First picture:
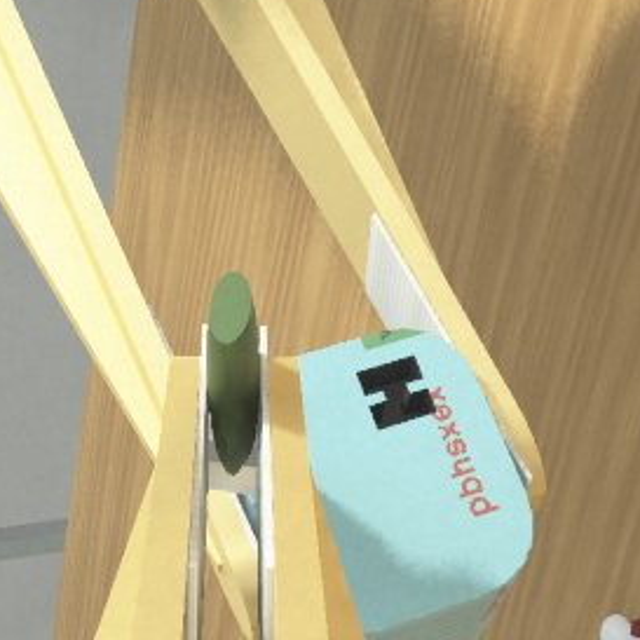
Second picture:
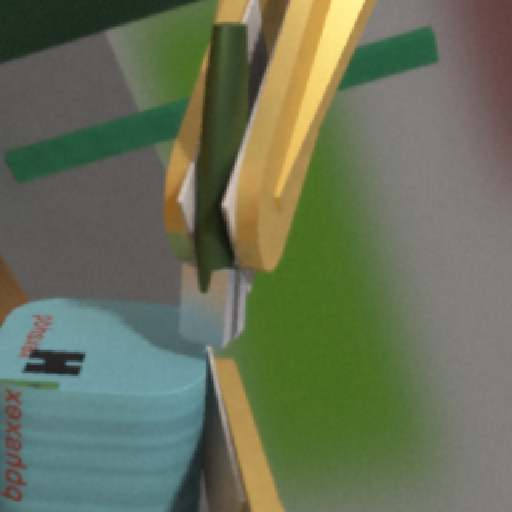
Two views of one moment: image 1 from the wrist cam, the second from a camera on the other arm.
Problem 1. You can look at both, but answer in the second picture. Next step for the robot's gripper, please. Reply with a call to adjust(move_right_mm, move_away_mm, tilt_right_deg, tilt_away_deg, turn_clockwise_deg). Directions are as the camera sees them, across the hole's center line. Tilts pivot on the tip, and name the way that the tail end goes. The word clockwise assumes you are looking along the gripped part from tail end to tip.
adjust(-19.7, -2.3, -1, 0, -26)

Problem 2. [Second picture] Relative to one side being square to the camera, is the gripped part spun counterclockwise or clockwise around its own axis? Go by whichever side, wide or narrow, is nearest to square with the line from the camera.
Clockwise
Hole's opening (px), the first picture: (396, 392)
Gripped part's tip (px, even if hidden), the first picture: (237, 466)
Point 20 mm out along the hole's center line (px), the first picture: (414, 316)
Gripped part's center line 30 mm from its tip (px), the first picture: (232, 354)
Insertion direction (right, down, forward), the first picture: [-0.01, 0.56, 0.83]
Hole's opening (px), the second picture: (54, 362)
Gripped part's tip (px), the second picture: (211, 338)
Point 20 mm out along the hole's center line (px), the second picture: (56, 209)
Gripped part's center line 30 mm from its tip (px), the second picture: (225, 105)
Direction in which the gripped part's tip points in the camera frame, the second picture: [-0.04, 0.98, 0.21]
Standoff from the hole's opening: 0.3 cm
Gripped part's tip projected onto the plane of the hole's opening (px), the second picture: (210, 359)
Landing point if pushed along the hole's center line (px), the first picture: (237, 475)

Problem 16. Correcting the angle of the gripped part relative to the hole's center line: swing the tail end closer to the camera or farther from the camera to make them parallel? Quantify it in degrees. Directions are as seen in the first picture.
Farther, 0.3 degrees
